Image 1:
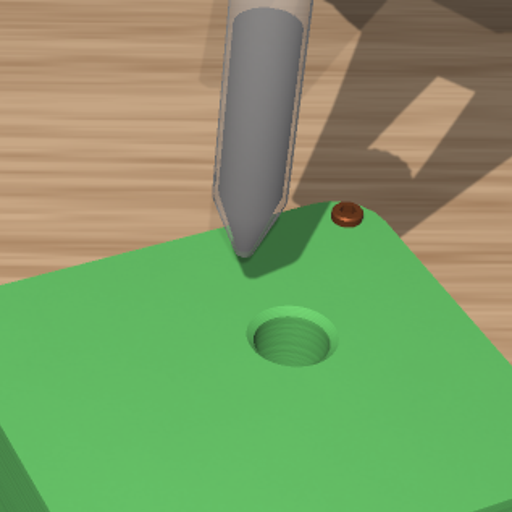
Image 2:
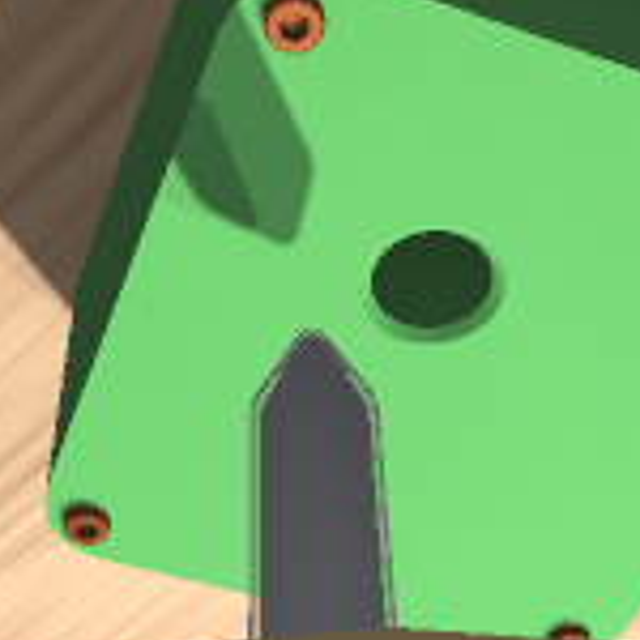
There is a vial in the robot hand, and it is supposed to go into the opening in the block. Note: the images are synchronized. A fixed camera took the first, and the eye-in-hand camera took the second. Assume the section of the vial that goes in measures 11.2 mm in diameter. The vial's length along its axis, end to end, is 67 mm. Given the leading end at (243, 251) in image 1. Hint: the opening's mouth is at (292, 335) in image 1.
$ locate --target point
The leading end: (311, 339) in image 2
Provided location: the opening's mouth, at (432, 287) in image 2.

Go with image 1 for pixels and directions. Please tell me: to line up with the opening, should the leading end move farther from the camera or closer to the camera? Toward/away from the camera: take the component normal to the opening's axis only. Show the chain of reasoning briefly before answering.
Image 1: leading end at (243, 251), opening at (292, 335)
Image 2: leading end at (311, 339), opening at (432, 287)
Let g be the gap along the axis, d the offset away from image 1's camera, and s the offset to the right in image 1
s ≈ -8.8 mm
In image 1 it looks 11.6 mm out along the axis: 0.77 g + 0.64 d + 0.01 s = 11.6
In image 2 it looks 3.2 mm out along the axis: 0.62 g - 0.69 d - 0.38 s = 3.2
Solving: g = 8.6 mm, d = 7.9 mm
Answer: Closer
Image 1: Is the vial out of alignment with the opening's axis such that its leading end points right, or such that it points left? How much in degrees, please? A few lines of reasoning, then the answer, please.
Leading end at (243, 251)
30 mm back along its center line: (262, 75)
If it were straight, that would be at (261, 74)
The difference has a component of 1.4 px right
At about 7.25 px/mm, that's 1.4 / 7.25 = 0.2 mm
Its back end leans asin(0.2 / 30) = 0° that way
Answer: 0°
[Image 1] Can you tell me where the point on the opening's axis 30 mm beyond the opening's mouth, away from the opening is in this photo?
(315, 168)
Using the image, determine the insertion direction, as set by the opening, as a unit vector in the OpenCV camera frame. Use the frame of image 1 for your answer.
[-0.03, 0.64, 0.77]
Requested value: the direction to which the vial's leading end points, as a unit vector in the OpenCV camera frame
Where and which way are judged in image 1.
[-0.04, 0.64, 0.77]
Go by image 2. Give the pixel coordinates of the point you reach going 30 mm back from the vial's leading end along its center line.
(321, 586)
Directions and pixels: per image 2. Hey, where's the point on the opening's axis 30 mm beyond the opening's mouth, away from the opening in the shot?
(460, 513)
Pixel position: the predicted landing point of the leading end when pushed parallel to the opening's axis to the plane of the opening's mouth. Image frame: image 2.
(309, 281)
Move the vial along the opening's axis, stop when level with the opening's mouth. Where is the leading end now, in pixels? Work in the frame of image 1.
(239, 296)
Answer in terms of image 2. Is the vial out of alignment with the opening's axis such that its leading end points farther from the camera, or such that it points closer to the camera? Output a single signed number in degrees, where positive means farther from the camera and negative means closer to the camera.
0
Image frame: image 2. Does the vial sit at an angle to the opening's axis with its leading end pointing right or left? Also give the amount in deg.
0°
